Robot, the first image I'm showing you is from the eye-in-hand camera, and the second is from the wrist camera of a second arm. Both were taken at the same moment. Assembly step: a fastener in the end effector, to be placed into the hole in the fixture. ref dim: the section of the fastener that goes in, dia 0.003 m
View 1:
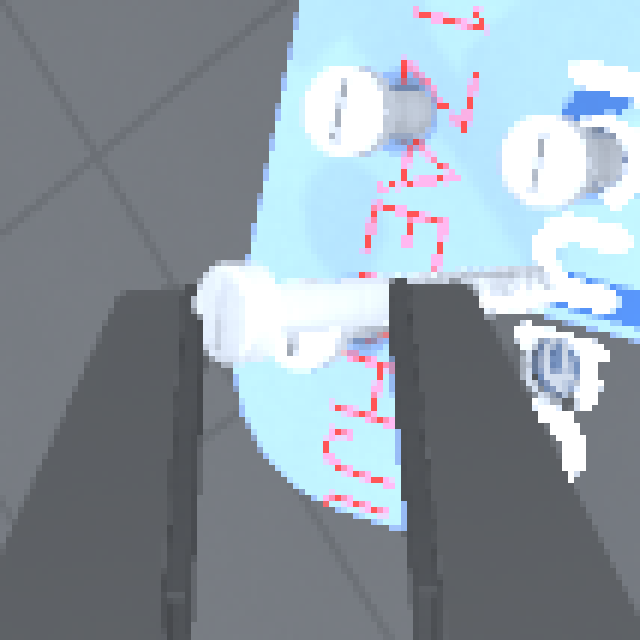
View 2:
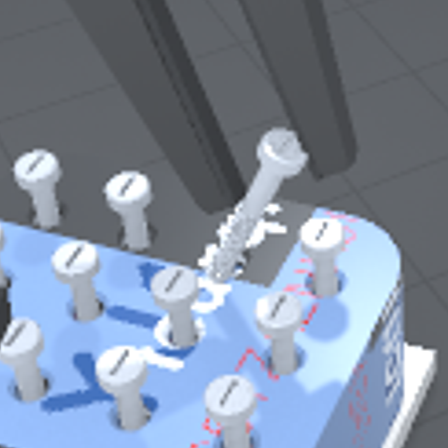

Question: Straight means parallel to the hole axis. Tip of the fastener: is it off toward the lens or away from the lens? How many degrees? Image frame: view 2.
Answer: Away from the lens, 8°

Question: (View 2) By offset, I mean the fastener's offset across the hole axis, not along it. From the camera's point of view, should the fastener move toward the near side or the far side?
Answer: Toward the far side.

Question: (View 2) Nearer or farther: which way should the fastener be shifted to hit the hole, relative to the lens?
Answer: Farther

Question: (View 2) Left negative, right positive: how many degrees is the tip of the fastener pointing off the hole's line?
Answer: -24°

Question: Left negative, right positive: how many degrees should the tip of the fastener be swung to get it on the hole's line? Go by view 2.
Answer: 24°

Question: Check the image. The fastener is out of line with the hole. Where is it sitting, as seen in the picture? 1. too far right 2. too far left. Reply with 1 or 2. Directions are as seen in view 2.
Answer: 2

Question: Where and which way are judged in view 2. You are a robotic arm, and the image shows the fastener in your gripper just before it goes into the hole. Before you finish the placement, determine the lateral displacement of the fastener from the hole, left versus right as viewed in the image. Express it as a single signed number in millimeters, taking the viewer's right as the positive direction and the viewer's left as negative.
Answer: -2.0 mm
